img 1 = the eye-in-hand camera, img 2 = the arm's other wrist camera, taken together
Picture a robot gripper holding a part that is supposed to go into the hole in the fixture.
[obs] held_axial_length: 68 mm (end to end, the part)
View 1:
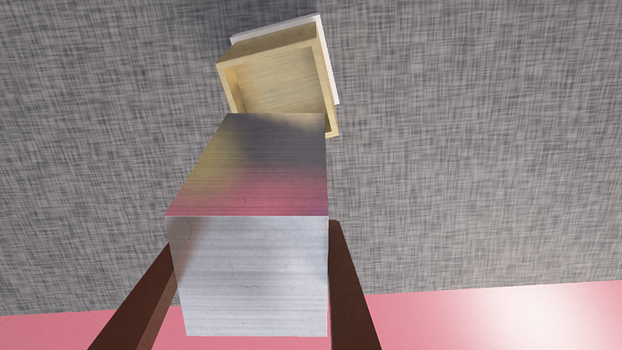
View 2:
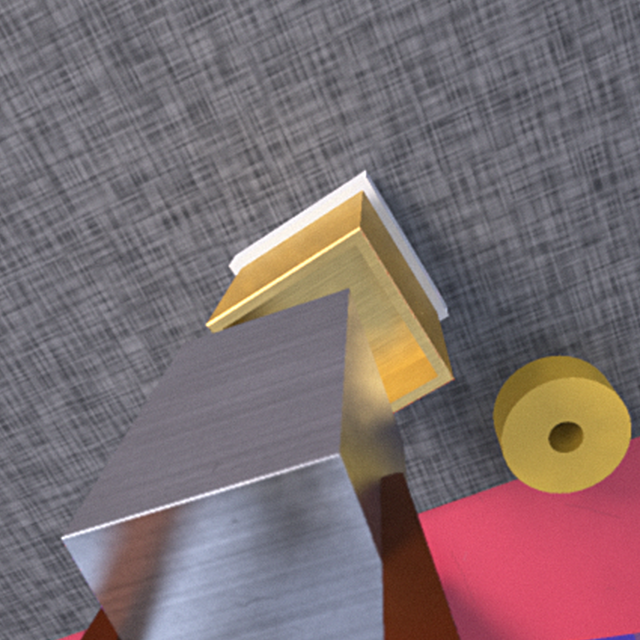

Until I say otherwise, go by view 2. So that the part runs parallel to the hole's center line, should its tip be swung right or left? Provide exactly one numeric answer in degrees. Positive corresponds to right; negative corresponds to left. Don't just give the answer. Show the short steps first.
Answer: Tip at (296, 393)
50 mm back along its center line: (269, 532)
If it were straight, that would be at (265, 532)
The difference has a component of 3.9 px right
At about 7.13 px/mm, that's 3.9 / 7.13 = 0.5 mm
Its back end leans asin(0.5 / 50) = 1° that way, so its tip points left
Final answer: 1
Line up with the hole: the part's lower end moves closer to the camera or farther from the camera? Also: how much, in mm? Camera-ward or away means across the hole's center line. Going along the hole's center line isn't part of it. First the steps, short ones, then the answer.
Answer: View 2: tip at (296, 393), hole at (331, 352)
View 1: tip at (277, 157), hole at (279, 101)
Let g be the gap along the axis, d the offset away from view 2's camera, and s the offset to the right in view 2
s ≈ -6.0 mm
In view 2 it looks 9.0 mm out along the axis: 0.35 g + 0.94 d + 0.04 s = 9.0
In view 1 it looks 19.8 mm out along the axis: 0.29 g - 0.93 d - 0.23 s = 19.8
Solving: g = 43.3 mm, d = -6.3 mm
Final answer: 6.3 mm farther
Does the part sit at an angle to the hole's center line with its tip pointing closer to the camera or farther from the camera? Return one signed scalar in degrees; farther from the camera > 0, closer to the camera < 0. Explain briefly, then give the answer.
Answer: Tip at (296, 393)
50 mm back along its center line: (269, 532)
If it were straight, that would be at (265, 532)
The difference has a component of 1.2 px closer to the camera
At about 5.99 px/mm, that's 1.2 / 5.99 = 0.2 mm
Its back end leans asin(0.2 / 50) = 0° that way
Final answer: 0
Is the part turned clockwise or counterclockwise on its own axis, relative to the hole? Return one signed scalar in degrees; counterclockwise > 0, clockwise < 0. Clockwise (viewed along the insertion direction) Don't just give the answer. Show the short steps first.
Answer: Across its tip, its midline runs from (218, 418) to (377, 368)
Matched to the hole, that would run from (227, 434) to (368, 350)
So it's rolled about 13° clockwise
Final answer: -13
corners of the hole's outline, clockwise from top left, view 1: (223, 68), (311, 46), (331, 131), (250, 150)
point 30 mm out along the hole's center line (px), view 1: (273, 123)
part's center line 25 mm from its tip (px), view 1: (270, 190)
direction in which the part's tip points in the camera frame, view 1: [0.02, -0.44, 0.90]
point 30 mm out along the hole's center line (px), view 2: (325, 400)
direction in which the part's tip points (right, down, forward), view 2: [0.00, -0.43, 0.90]
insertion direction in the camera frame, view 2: [0.01, -0.43, 0.90]
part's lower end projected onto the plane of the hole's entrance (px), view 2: (312, 325)
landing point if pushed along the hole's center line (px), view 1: (284, 118)
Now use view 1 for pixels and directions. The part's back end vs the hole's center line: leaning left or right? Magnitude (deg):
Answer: 1° left
